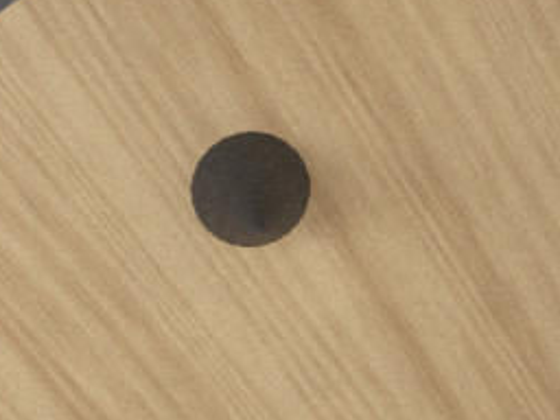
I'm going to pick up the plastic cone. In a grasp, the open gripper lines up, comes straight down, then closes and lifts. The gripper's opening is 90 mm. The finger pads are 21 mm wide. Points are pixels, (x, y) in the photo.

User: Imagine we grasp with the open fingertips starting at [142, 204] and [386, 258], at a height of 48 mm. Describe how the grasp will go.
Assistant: It's held firmly, and lifts cleanly.
